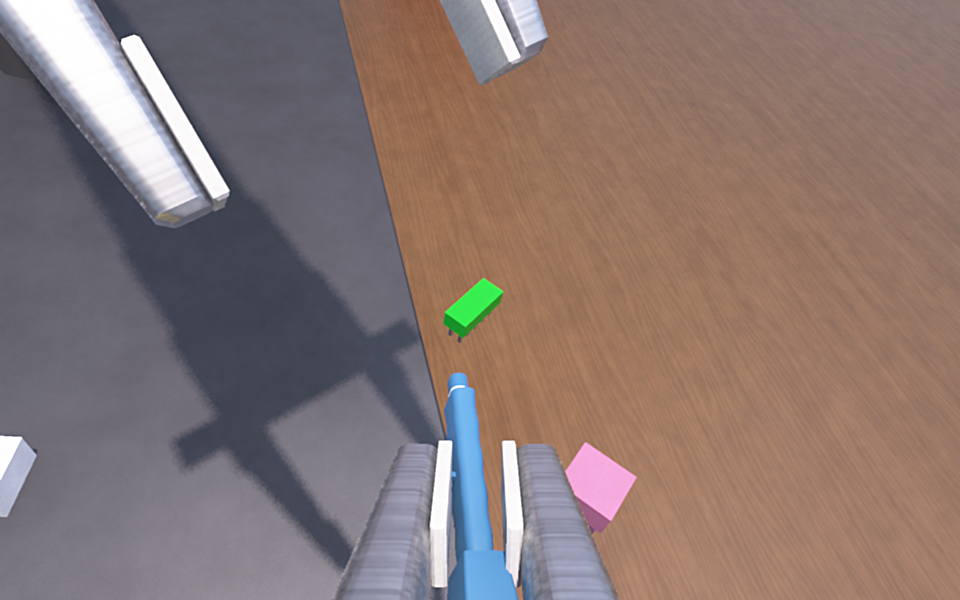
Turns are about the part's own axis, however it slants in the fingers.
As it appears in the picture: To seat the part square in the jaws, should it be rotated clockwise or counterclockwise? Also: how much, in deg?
15 degrees counterclockwise
